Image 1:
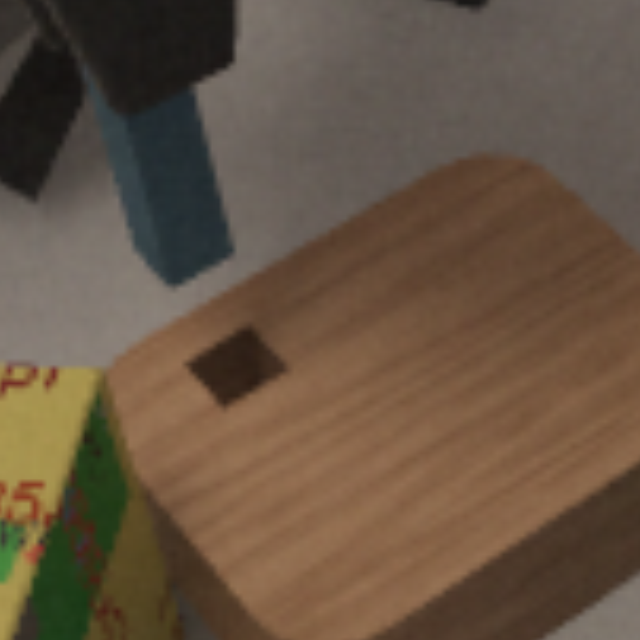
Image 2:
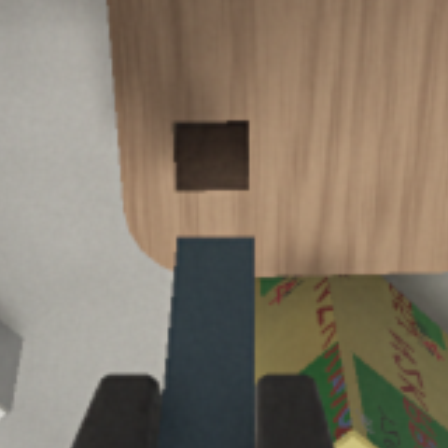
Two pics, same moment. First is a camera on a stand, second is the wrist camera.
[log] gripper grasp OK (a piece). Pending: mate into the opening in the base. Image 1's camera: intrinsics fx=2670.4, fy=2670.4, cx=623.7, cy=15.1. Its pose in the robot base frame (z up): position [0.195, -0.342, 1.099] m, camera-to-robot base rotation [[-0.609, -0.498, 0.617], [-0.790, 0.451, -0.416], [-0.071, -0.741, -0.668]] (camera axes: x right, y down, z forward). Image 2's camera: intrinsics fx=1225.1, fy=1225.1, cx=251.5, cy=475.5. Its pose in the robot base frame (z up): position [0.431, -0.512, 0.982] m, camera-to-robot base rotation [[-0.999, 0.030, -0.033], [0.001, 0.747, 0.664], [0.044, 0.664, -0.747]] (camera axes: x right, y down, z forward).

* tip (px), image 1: (185, 252)
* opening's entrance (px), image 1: (236, 366)
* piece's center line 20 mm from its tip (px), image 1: (154, 139)
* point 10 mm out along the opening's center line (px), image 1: (224, 317)
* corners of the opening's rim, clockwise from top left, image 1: (183, 363), (249, 324), (290, 369), (223, 409)
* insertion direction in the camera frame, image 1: [0.07, 0.74, 0.67]
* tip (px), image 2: (216, 270)
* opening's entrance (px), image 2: (211, 156)
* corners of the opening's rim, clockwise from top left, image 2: (172, 122), (249, 120), (249, 190), (175, 191)
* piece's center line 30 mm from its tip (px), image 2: (210, 414)
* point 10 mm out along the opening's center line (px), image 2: (213, 191)
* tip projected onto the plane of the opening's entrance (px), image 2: (212, 176)
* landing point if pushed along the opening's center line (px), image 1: (218, 377)
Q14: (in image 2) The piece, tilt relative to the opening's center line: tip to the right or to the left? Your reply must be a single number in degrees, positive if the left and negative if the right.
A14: -3
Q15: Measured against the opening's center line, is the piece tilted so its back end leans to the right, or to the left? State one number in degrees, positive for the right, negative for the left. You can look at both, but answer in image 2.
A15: -3
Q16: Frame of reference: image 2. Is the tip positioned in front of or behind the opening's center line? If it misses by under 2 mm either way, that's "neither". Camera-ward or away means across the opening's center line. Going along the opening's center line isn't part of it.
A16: behind
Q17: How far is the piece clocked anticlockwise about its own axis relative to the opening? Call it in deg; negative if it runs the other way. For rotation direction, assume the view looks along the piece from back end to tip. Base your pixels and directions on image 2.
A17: 0
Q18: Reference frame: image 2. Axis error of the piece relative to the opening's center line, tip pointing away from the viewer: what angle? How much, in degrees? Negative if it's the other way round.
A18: +1
